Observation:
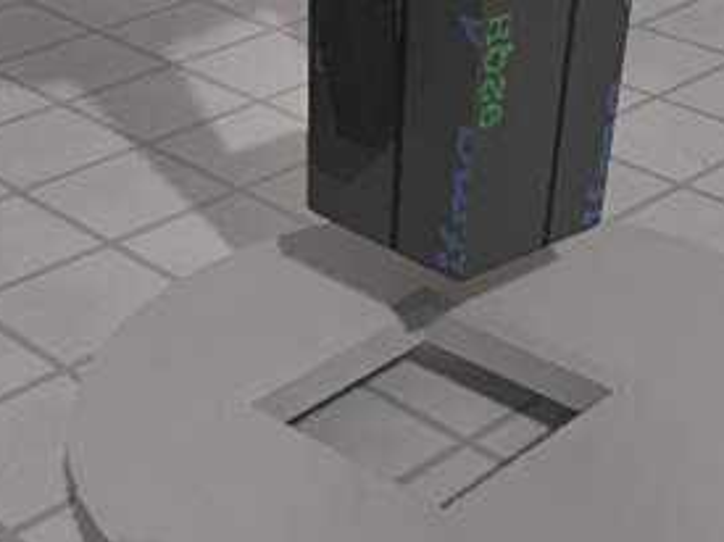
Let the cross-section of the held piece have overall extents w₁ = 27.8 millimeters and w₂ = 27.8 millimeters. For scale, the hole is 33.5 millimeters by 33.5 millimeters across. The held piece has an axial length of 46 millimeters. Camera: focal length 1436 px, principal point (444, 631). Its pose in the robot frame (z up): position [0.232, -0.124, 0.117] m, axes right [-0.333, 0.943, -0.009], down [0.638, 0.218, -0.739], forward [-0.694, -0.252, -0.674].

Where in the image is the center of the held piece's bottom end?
(454, 222)
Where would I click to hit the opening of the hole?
(432, 386)
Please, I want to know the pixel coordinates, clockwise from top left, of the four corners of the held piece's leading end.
(317, 215), (450, 170), (589, 229), (459, 282)
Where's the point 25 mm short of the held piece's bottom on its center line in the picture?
(468, 28)
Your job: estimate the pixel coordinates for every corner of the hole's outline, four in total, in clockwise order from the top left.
(248, 393), (424, 294), (615, 379), (442, 497)
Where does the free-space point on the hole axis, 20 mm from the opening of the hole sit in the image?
(430, 243)
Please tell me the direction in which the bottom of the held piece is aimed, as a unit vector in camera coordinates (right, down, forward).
[-0.07, 0.77, 0.63]
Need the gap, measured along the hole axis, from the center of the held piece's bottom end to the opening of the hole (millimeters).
12.2 mm
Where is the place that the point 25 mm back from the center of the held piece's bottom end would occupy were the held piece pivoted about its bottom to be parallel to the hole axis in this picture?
(453, 31)
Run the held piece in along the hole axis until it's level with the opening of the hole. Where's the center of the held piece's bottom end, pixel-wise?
(454, 303)
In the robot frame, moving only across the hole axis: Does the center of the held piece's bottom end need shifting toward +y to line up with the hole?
yes
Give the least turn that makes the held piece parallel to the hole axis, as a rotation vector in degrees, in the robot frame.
[3, 5, 0]
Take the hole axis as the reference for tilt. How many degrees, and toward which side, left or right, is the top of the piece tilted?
4 degrees, right
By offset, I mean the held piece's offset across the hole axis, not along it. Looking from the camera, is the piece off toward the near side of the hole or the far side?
Far side
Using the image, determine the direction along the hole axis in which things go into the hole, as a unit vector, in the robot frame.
[0.00, 0.00, -1.00]
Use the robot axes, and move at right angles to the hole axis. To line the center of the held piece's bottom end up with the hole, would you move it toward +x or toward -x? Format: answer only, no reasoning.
+x
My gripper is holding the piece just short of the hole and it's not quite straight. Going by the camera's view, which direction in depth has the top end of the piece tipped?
Away from the camera
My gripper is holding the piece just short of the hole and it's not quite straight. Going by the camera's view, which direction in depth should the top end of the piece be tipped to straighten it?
Toward the camera
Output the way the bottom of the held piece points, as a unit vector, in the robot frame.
[0.08, -0.05, -1.00]
